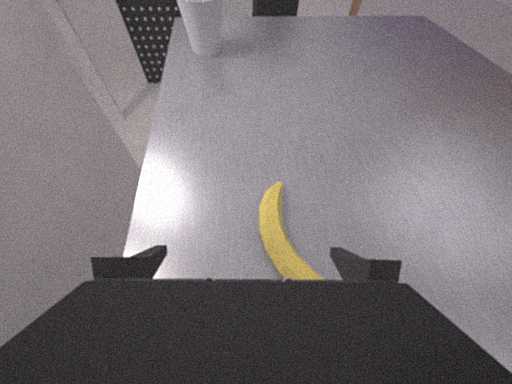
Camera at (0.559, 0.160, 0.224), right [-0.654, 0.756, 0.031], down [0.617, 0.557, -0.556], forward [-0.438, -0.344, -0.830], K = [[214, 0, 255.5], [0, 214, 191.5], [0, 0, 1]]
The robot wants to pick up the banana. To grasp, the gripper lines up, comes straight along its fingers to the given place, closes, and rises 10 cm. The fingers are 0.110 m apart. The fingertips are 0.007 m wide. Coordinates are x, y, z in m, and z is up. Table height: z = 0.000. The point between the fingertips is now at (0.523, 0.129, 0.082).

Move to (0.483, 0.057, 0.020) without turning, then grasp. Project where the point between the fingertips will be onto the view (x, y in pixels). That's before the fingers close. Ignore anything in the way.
(225, 200)

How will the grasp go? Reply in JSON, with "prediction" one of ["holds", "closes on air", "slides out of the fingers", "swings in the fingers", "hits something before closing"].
{"prediction": "hits something before closing"}

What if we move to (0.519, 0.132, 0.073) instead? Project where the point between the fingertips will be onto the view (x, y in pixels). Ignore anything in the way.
(256, 252)

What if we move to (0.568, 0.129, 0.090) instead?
(195, 305)

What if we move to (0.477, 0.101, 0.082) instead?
(262, 186)

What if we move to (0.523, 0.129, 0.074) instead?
(249, 254)

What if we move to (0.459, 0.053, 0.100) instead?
(233, 131)

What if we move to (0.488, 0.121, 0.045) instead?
(268, 229)

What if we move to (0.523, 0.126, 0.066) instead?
(246, 254)
